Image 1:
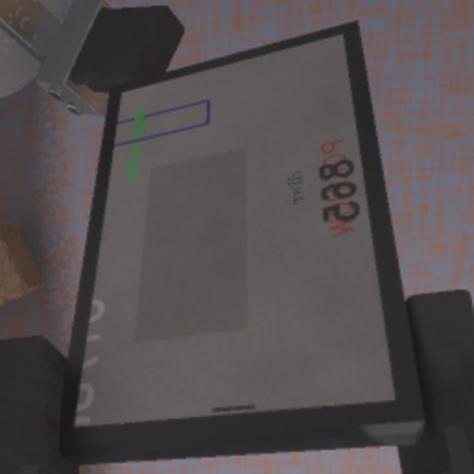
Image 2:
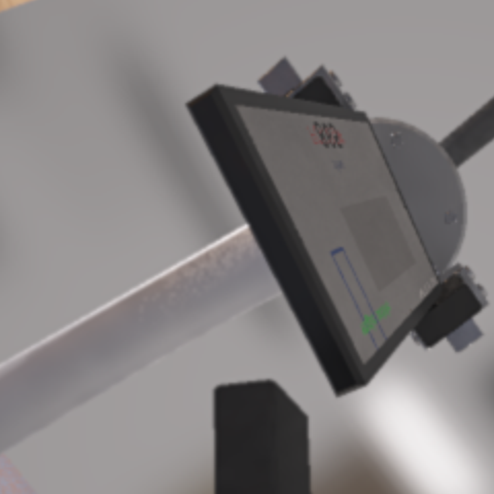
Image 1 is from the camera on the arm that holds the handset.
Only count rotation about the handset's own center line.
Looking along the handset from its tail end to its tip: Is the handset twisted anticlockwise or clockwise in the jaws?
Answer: Anticlockwise
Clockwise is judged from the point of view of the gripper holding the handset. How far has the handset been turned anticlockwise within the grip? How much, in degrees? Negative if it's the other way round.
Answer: 11
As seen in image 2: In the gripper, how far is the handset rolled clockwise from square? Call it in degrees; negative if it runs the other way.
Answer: 11
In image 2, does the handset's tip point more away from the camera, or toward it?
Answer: Toward
